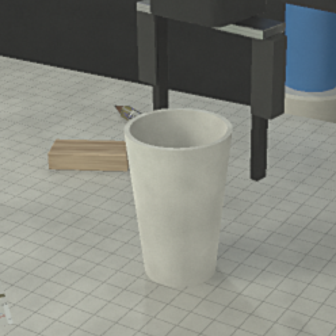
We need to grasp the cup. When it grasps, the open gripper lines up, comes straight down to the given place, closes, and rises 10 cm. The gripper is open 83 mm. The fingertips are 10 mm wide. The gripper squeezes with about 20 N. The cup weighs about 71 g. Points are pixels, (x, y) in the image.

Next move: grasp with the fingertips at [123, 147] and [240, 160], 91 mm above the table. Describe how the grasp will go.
It's held firmly, and lifts cleanly.
